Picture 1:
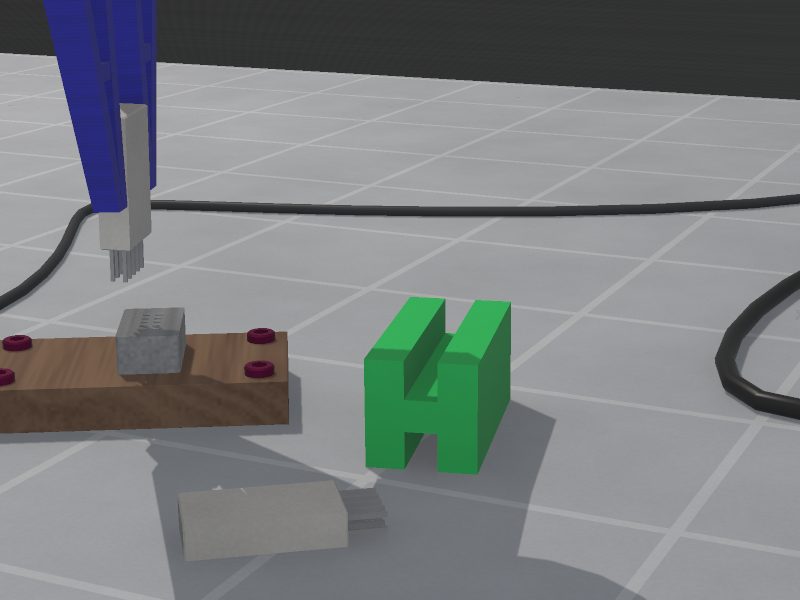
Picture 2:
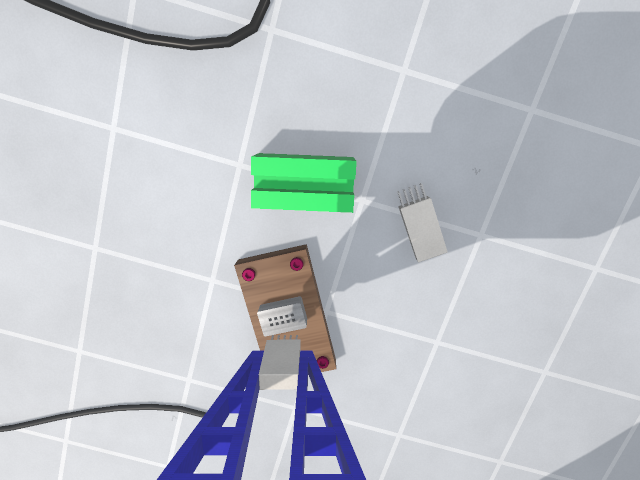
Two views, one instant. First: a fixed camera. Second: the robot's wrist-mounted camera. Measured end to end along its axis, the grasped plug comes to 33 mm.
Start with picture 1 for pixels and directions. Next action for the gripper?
Roll the grasped plug 13° counterclockwise, as seen from its rear end. Shift the grasped plug 4.1 mm right and 0.9 mm away from the camera. Then push it straight in.
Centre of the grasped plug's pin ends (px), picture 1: [127, 274]
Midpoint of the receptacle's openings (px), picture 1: [150, 321]
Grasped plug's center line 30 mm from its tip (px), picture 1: [121, 125]
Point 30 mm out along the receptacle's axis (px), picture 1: [143, 175]
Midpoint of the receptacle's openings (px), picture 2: [281, 320]
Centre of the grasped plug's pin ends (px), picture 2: [284, 338]
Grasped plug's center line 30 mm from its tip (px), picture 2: [279, 377]
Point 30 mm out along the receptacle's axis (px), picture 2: [274, 355]
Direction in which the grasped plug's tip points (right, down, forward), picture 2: [0.00, -0.24, 0.97]
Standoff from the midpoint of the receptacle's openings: 10.4 mm
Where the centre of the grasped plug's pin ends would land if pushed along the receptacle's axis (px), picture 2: [287, 327]
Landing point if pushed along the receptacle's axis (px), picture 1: [130, 324]
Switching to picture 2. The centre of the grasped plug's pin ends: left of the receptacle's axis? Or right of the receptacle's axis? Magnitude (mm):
Right, 2.9 mm
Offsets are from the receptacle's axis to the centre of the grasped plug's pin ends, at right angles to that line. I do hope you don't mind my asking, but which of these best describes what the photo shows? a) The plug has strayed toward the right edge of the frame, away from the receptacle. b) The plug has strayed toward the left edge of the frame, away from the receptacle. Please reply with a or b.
a
